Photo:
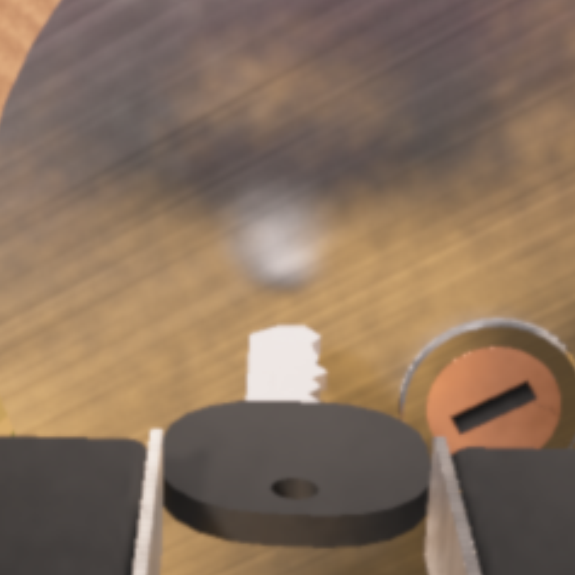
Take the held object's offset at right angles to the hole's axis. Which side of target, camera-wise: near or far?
Near.
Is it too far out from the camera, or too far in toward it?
Too far in toward the camera, 16.1 mm.
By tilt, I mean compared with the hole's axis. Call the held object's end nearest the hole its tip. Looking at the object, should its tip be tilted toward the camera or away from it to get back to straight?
toward
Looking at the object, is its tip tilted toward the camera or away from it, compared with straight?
away
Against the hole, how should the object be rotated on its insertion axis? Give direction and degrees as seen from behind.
Anticlockwise 30°
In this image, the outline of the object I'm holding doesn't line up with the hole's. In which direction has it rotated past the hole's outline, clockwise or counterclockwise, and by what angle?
Clockwise, 30°.
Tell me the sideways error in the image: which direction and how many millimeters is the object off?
Left, 20.0 mm
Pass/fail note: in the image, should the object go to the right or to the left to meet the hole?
To the right
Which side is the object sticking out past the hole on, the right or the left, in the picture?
left
